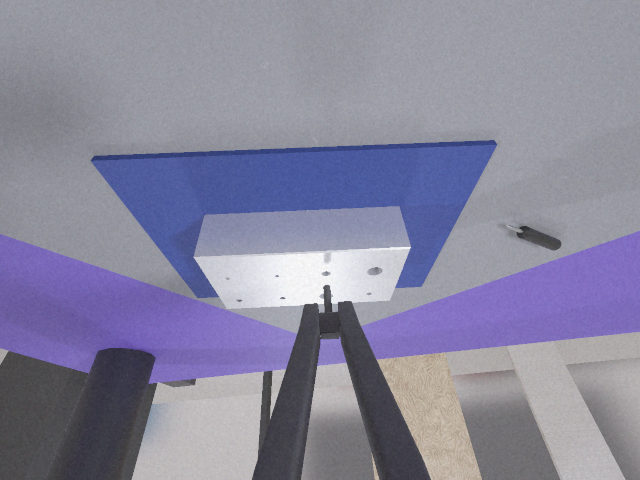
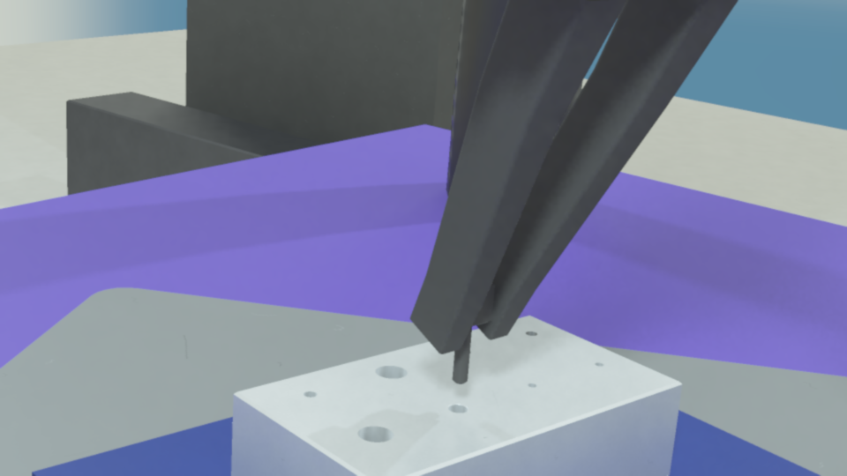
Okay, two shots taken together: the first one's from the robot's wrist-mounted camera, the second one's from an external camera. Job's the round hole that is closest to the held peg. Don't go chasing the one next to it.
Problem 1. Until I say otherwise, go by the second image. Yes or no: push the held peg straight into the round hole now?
Yes. It's lined up and straight, so push it straight in.
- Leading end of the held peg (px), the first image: x=326, y=285
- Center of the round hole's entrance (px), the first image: x=326, y=273
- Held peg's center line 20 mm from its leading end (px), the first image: x=328, y=317
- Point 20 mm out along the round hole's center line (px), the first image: x=328, y=303
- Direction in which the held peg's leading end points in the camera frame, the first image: [-0.05, -0.79, 0.60]
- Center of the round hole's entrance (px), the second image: x=458, y=408
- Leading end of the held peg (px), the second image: x=459, y=382
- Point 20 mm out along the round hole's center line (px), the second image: x=463, y=344
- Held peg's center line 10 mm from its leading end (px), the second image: x=462, y=349
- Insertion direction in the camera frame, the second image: [-0.07, 0.95, 0.30]
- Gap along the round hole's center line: 8 mm
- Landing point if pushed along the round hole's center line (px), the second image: x=457, y=408
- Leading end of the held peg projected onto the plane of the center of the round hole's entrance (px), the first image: x=325, y=274
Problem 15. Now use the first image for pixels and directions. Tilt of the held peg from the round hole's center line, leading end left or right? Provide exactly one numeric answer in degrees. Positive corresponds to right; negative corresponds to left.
0
